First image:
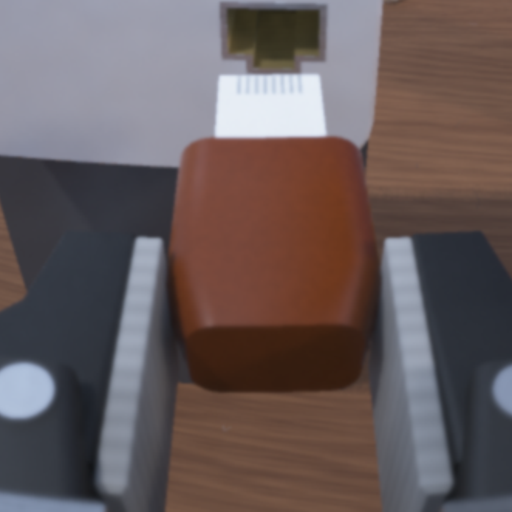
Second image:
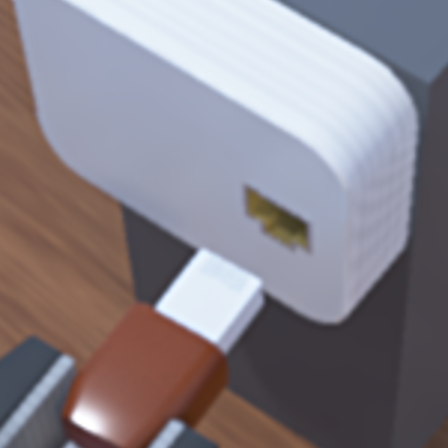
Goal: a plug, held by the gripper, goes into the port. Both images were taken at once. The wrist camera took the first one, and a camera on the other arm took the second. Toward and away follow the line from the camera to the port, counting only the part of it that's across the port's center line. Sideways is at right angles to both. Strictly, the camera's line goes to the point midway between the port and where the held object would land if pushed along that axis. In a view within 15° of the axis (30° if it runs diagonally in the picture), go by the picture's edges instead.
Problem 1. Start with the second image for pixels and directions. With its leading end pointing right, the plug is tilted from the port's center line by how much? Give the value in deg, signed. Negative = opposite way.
-3
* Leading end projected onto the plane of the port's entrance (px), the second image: (278, 224)
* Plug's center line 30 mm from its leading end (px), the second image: (129, 411)
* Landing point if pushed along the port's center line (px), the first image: (274, 41)
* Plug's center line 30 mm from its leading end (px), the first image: (273, 290)
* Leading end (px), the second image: (233, 275)

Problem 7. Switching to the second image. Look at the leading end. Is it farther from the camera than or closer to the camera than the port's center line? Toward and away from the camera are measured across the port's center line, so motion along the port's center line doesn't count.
Farther

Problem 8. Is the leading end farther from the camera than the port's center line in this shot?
Yes

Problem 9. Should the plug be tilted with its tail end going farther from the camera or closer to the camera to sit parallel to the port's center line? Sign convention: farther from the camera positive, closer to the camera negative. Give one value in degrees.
1

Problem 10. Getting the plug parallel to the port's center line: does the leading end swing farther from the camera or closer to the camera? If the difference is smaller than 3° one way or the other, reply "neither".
neither
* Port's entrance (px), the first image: (273, 32)
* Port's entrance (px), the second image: (277, 218)
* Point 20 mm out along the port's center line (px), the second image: (204, 301)
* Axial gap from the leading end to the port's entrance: 12.5 mm
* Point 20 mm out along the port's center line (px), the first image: (264, 125)

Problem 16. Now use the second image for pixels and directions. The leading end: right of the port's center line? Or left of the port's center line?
Right

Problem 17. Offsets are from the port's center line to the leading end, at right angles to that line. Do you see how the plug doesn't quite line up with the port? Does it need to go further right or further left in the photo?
It needs to go further left.
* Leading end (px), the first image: (269, 96)
